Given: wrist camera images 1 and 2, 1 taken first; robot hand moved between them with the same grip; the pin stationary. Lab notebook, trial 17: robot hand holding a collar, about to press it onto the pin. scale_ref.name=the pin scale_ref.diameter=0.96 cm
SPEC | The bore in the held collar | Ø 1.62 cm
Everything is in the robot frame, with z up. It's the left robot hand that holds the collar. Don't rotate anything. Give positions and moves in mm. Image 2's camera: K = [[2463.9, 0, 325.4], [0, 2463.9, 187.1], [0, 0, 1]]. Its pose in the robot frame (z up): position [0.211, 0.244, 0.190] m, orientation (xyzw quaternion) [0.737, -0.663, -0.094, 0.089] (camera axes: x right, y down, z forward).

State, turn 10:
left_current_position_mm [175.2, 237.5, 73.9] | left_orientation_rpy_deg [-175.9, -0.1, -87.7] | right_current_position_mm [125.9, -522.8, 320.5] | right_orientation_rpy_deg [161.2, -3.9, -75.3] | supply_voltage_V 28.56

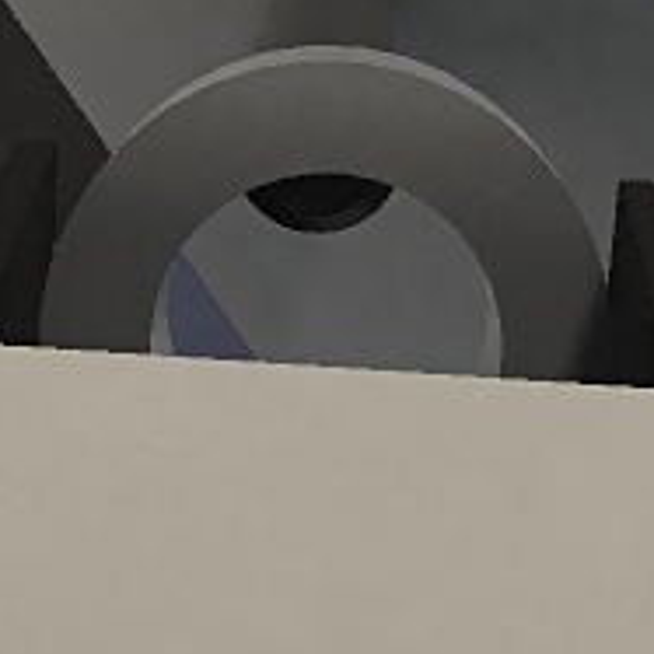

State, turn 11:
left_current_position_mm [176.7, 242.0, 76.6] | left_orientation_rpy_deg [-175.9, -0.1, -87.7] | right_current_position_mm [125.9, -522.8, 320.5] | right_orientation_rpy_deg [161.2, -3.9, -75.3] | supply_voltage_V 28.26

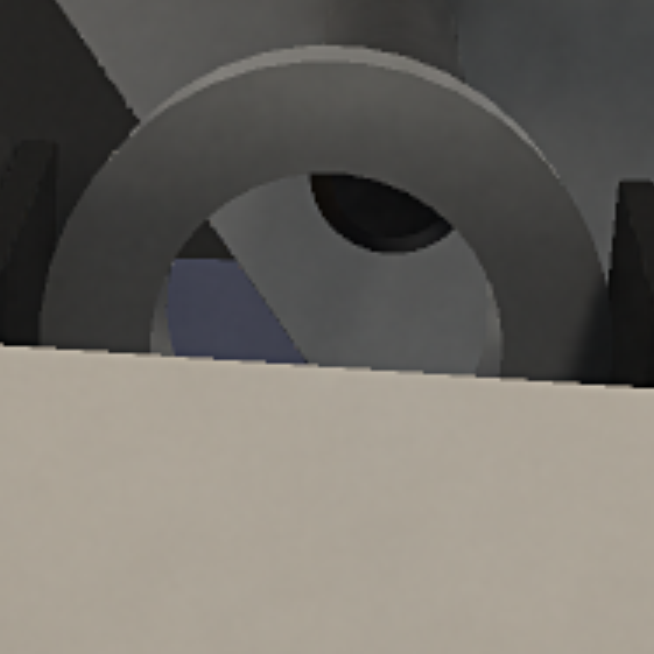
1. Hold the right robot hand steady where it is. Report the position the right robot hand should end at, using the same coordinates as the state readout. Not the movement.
[125.9, -522.8, 320.5]
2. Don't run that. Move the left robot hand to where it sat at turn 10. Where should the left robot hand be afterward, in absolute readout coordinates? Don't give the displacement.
[175.2, 237.5, 73.9]
